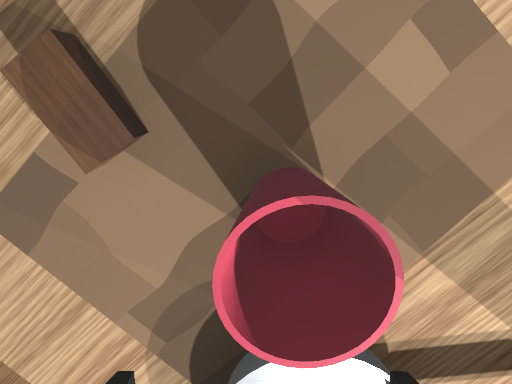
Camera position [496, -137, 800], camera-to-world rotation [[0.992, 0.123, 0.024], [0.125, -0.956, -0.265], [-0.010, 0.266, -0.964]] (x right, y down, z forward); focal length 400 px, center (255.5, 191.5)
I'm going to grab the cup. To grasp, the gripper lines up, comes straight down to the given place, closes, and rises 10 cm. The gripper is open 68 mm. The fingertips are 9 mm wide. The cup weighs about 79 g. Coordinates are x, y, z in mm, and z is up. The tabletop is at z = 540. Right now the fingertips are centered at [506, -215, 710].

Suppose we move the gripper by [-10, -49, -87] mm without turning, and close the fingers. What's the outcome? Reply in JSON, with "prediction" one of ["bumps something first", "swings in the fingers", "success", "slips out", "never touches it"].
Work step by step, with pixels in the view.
Open fingertips: [163, 338] and [296, 338]
Their height above the table: 83 mm
Way in: a finger hits the cup at [309, 367].
Answer: {"prediction": "bumps something first"}

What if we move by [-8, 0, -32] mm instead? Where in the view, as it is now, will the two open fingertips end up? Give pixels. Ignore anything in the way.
[139, 313] and [335, 313]

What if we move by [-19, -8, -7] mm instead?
[75, 381] and [310, 381]

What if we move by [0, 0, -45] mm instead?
[171, 297] and [352, 297]
